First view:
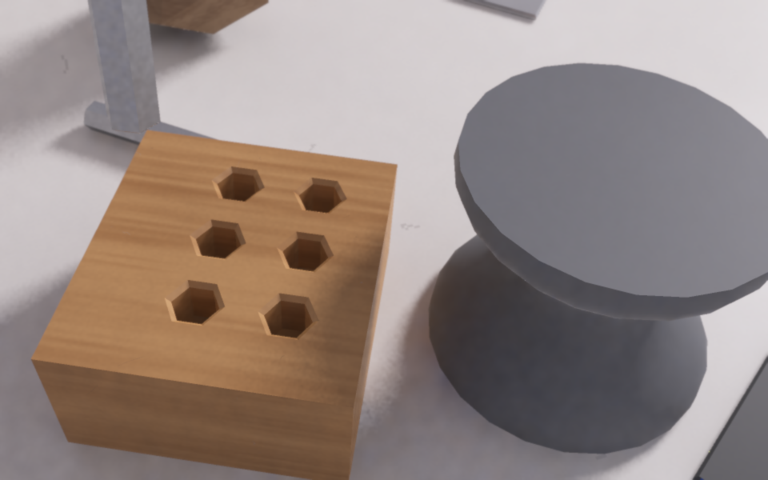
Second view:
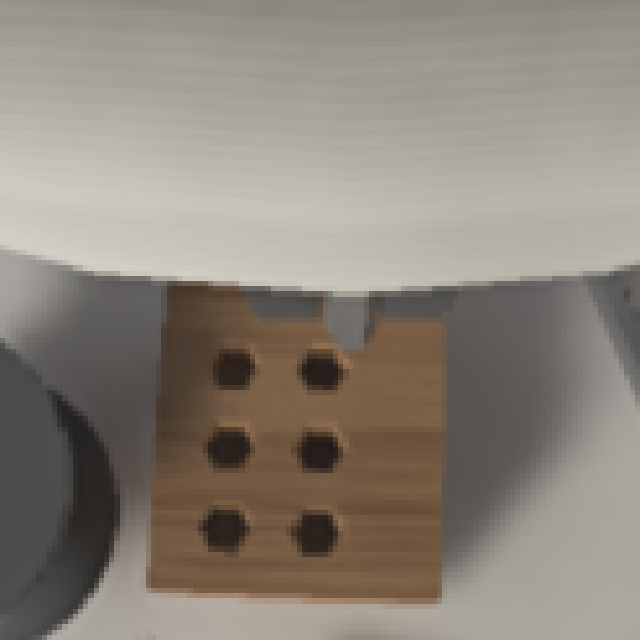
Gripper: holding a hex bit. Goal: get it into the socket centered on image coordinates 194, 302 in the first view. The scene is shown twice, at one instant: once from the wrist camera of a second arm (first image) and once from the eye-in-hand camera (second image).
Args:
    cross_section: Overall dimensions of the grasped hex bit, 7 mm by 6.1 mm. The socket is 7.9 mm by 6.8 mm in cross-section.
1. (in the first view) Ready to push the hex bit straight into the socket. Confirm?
Not yet. Swing the hex bit's tail end 3 deg left and 6 deg toward the camera, pivoting on its tip. Move the hex bit 3.5 mm right and 3.8 mm toward the camera. Then slide it straight in.
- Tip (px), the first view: (134, 120)
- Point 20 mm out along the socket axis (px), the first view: (179, 214)
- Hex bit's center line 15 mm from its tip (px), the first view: (118, 13)
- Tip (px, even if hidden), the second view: (351, 328)
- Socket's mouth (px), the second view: (323, 368)
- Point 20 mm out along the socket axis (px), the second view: (320, 339)
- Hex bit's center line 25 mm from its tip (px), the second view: (351, 298)
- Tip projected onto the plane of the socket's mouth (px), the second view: (351, 380)
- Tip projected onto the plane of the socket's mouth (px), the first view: (168, 288)
